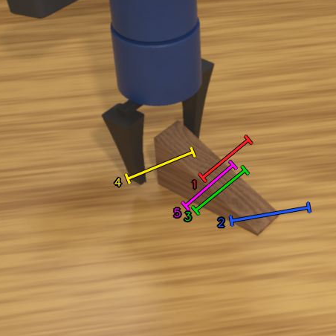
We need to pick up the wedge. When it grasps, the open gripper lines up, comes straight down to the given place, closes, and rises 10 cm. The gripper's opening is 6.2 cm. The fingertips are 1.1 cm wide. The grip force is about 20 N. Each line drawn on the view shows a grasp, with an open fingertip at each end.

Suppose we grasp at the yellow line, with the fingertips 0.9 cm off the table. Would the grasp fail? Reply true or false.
true
